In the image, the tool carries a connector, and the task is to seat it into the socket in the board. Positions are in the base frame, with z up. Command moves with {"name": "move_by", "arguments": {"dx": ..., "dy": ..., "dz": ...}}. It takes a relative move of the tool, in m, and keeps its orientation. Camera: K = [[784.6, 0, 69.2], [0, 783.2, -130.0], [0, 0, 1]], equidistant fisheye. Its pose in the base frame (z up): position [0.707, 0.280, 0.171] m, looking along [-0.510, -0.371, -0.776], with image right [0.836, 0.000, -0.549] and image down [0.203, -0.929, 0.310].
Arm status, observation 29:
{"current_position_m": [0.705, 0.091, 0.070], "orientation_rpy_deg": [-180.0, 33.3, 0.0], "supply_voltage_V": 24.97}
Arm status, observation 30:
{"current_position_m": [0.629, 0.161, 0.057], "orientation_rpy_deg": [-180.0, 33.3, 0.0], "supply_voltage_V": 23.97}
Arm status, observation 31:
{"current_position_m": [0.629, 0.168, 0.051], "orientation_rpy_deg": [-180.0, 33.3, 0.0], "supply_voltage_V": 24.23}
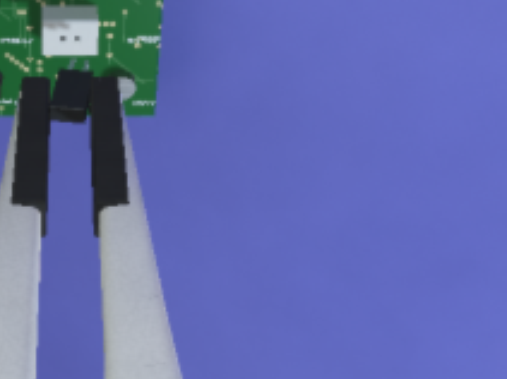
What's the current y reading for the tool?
0.168 m
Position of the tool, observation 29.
[0.705, 0.091, 0.070]
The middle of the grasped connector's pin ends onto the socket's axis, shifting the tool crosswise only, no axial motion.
{"name": "move_by", "arguments": {"dx": -0.002, "dy": 0.000, "dz": 0.001}}
